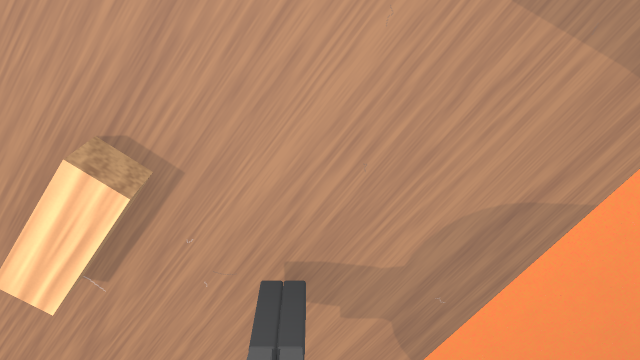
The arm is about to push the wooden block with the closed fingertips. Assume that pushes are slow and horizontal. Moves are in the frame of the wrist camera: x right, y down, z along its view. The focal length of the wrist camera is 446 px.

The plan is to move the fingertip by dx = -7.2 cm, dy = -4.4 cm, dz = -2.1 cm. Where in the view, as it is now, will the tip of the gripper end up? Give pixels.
(67, 186)

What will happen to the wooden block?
It slides, and turns counterclockwise by about 45° (seen from above).
